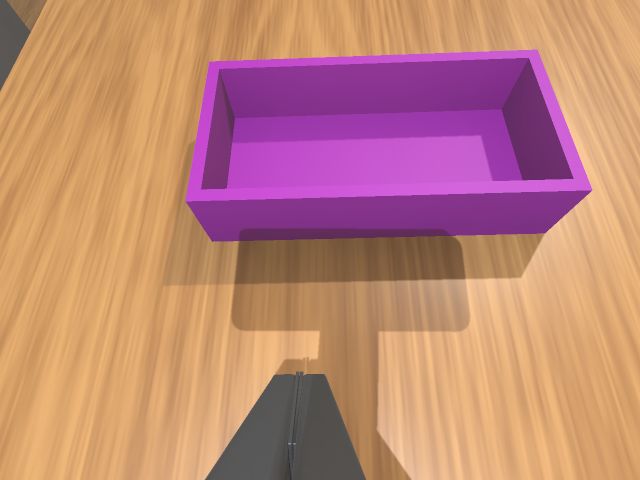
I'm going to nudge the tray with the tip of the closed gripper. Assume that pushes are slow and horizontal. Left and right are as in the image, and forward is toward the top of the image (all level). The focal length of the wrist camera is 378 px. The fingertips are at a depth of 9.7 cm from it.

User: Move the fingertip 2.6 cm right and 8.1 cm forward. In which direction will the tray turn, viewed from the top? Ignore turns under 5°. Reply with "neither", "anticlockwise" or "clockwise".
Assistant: neither
